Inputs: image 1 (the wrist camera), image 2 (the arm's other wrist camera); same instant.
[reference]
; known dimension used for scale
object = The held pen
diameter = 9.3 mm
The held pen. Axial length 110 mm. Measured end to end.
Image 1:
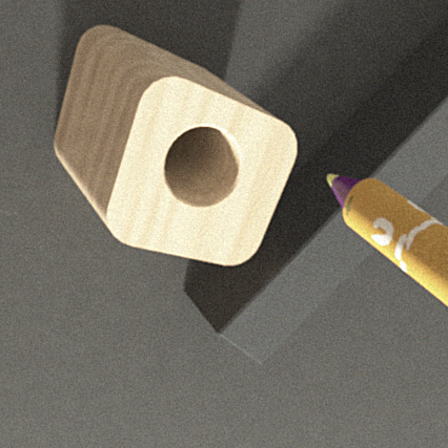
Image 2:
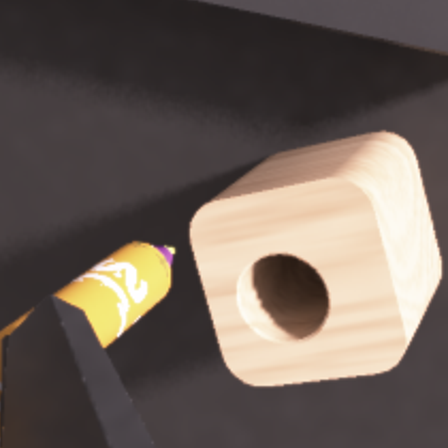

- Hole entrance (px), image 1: [204, 167]
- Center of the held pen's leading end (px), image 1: [328, 176]
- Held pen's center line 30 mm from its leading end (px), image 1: [430, 253]
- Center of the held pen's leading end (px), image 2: [171, 250]
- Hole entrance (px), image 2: [282, 298]
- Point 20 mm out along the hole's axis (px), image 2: [244, 343]
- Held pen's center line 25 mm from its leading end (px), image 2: [102, 303]
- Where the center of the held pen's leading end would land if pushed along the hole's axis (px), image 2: [207, 221]
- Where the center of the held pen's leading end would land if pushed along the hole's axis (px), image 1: [286, 145]
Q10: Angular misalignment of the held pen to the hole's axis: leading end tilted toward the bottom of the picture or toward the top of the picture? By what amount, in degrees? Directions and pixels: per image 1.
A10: Up, 0.5°
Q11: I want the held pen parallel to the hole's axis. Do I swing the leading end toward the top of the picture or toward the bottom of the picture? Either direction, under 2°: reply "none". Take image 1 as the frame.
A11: none
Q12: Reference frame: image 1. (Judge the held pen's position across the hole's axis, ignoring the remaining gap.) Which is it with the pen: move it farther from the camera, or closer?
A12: Move it closer to the camera, 12 mm.
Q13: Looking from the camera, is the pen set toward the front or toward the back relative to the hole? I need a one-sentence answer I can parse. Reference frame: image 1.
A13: It is set toward the back.
